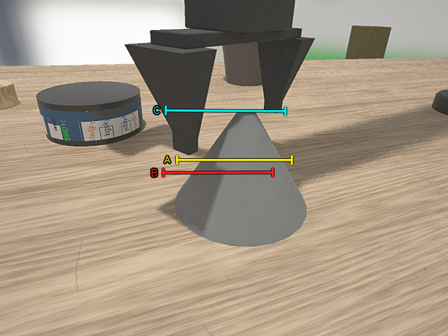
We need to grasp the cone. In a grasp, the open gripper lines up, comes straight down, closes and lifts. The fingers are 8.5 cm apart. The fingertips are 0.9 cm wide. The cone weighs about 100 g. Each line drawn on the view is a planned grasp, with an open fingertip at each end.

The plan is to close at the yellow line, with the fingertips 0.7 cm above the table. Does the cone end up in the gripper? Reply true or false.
false
